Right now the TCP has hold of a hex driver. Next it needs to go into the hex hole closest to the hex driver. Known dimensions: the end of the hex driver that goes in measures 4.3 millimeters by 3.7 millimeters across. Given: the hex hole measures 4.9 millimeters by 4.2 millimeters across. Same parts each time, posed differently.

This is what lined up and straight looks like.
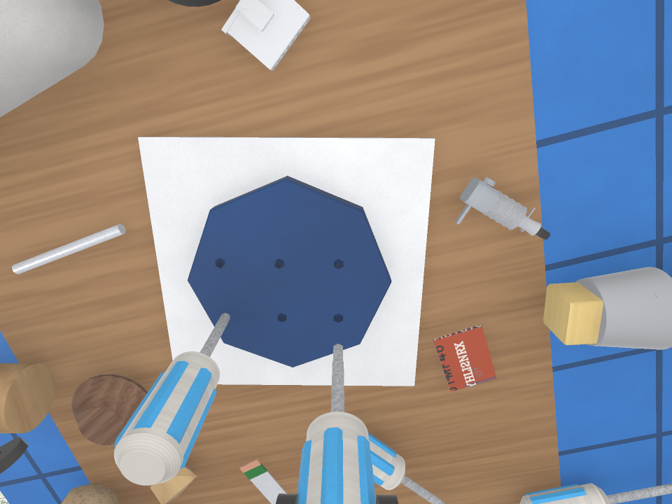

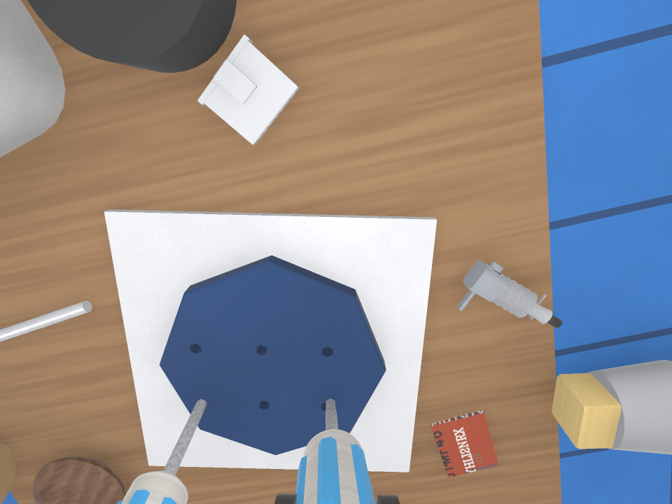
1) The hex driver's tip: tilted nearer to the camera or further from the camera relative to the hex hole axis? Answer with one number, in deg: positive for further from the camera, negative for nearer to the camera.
21

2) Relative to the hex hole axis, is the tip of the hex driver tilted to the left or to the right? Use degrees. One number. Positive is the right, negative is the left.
-2

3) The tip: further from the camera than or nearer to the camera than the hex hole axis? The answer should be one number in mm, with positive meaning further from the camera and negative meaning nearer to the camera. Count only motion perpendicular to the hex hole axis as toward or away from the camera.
-3

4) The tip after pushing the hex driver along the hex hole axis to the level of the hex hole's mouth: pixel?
(330, 401)

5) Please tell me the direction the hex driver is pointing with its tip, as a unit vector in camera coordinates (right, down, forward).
[-0.03, 0.02, 1.00]

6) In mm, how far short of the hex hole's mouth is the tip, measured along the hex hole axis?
1 mm

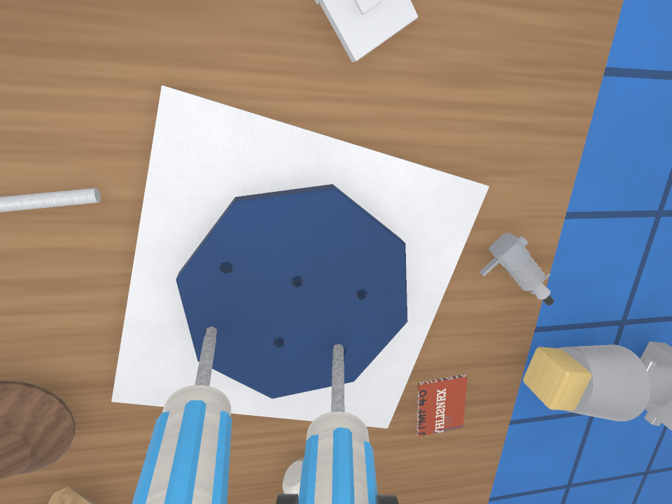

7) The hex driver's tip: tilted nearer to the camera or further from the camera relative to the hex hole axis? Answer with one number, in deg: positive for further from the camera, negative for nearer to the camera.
5

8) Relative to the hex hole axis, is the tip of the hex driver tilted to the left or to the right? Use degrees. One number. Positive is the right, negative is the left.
11

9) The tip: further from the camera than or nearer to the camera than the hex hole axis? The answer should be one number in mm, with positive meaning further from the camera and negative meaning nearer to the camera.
-3

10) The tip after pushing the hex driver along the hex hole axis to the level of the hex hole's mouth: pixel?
(337, 346)

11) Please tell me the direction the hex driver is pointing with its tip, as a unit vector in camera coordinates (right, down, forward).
[0.01, -0.33, 0.94]

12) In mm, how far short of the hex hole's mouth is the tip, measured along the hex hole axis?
1 mm

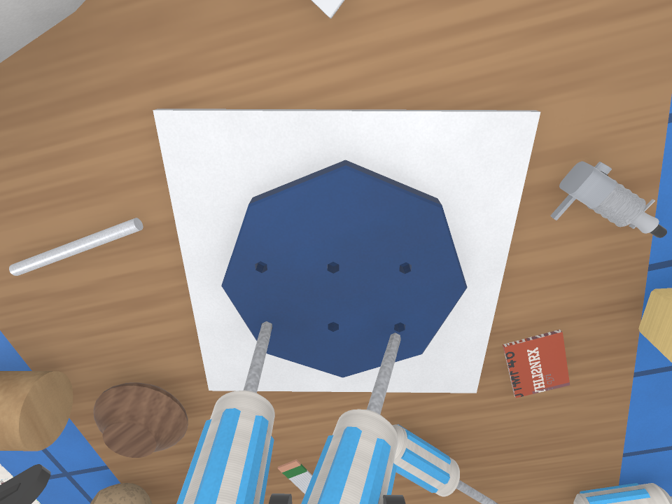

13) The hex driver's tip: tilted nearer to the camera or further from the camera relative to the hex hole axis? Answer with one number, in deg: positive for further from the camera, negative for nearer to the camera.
6

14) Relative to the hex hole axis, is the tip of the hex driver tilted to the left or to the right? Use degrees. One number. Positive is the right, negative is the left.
17

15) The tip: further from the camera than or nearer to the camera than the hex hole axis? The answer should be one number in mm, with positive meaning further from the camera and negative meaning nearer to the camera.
2

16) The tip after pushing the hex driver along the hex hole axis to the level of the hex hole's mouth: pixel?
(395, 332)

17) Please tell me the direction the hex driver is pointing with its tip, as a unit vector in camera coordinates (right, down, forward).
[0.31, -0.42, 0.86]

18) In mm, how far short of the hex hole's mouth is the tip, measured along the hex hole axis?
3 mm

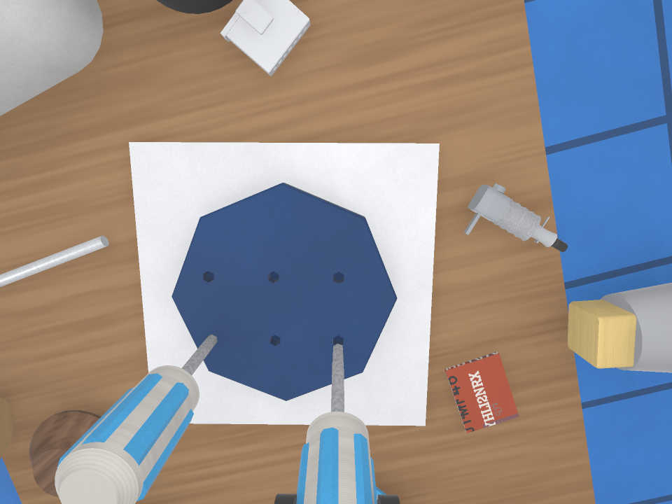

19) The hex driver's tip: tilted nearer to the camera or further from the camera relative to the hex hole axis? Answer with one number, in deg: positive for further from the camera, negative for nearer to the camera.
-9

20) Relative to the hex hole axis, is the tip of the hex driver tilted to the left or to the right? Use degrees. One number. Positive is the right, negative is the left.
0

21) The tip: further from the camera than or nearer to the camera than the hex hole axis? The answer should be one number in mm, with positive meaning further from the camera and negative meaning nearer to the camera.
1

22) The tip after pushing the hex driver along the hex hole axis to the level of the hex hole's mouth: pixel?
(338, 344)

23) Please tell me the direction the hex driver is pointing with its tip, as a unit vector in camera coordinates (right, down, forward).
[0.01, -0.33, 0.94]

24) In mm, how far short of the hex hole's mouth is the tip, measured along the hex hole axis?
3 mm

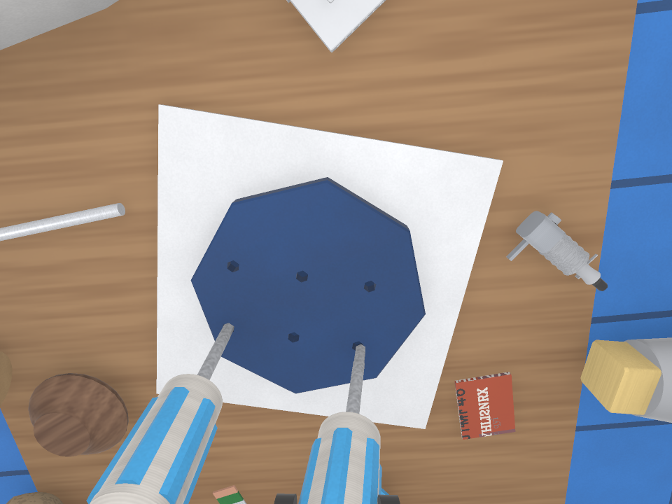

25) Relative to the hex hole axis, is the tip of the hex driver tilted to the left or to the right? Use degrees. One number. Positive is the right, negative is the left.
7

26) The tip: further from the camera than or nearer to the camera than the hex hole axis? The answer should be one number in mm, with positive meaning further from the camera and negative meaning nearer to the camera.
1

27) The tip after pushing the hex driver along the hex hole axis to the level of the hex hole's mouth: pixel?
(360, 348)

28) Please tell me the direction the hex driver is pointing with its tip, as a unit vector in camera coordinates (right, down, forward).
[0.13, -0.33, 0.93]

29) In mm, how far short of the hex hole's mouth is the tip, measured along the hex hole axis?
0 mm

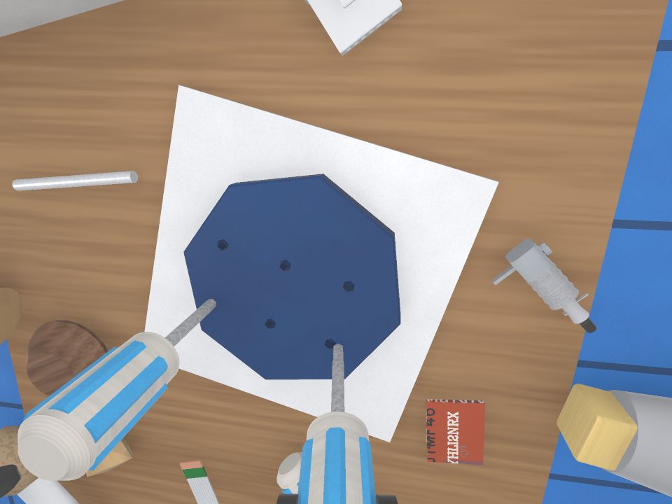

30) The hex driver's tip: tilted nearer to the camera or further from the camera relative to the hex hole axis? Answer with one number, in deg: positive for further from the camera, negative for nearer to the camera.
0

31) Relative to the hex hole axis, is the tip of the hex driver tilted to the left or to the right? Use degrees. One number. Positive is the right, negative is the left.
-9

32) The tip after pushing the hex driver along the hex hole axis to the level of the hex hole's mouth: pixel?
(338, 346)

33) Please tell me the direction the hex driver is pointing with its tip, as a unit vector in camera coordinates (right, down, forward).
[0.01, -0.33, 0.94]

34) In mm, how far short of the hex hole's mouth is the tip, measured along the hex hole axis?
1 mm

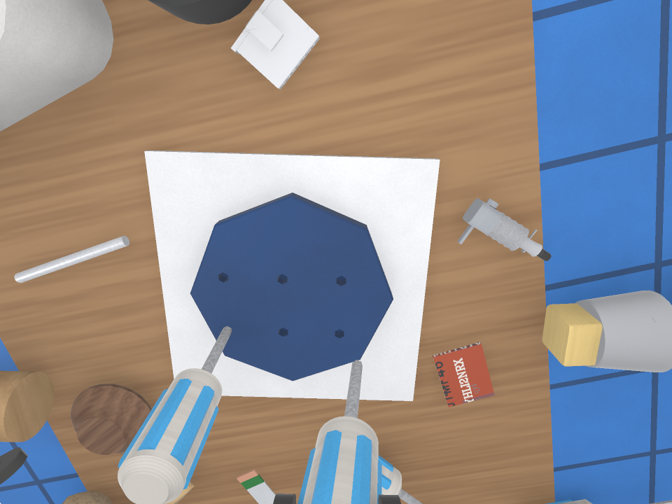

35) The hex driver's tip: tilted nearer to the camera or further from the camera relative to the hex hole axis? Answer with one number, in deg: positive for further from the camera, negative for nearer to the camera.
6

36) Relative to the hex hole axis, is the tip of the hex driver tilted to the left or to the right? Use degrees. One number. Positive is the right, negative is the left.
6

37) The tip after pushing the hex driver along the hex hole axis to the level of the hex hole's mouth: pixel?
(355, 333)

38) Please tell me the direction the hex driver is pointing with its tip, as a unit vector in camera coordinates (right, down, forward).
[0.11, -0.23, 0.97]

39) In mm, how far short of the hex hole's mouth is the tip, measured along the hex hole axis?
23 mm
